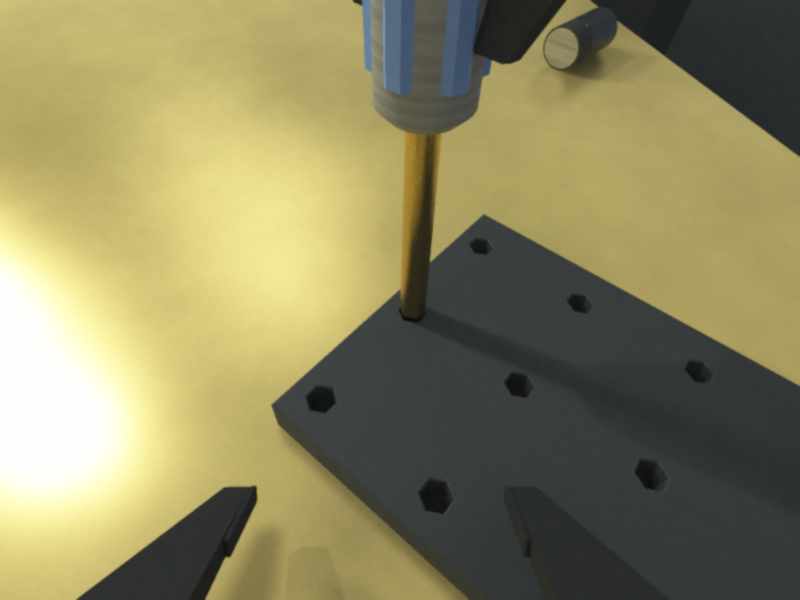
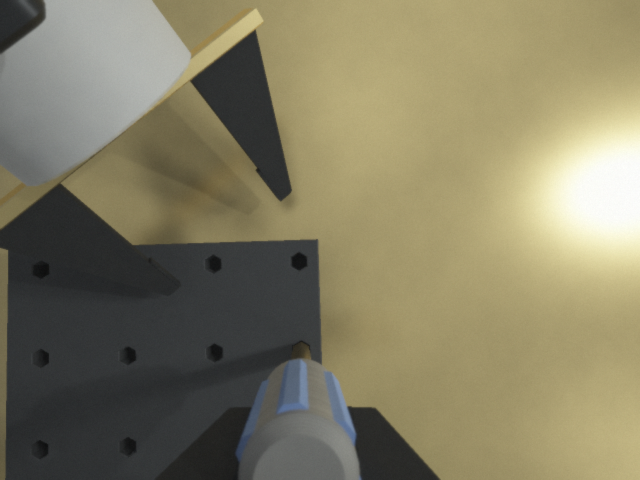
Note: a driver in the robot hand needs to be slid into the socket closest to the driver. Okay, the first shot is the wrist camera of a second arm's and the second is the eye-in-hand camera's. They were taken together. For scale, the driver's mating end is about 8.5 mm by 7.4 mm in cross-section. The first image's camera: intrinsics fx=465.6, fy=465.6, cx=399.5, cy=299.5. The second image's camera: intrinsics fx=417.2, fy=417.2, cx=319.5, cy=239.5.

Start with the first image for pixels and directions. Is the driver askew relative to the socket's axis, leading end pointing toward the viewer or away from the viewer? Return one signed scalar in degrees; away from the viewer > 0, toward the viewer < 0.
-1
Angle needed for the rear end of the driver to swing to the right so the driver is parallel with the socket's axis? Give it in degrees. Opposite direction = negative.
2
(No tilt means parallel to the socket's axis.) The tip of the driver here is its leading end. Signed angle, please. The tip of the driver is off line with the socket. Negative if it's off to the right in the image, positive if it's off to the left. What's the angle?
-2°
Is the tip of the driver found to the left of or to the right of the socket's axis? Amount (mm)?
left, 0.1 mm
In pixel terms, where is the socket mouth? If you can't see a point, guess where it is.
x=412, y=311
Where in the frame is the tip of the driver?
x=412, y=309
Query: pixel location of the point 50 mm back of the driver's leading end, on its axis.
x=420, y=185
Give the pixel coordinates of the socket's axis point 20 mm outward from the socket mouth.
x=417, y=271
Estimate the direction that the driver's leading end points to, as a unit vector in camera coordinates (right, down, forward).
[-0.02, 0.64, 0.77]
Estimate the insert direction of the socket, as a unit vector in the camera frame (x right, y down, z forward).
[-0.06, 0.62, 0.78]
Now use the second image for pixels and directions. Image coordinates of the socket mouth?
x=301, y=350
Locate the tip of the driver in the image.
x=301, y=350
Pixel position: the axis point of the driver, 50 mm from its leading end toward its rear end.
x=300, y=377
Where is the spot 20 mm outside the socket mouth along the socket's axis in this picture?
x=299, y=359
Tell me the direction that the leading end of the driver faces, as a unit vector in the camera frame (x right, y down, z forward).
[-0.04, 0.07, 1.00]
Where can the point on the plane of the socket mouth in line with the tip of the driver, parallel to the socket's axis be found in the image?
x=301, y=350
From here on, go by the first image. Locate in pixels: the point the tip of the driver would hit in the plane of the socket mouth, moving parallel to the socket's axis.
x=412, y=312
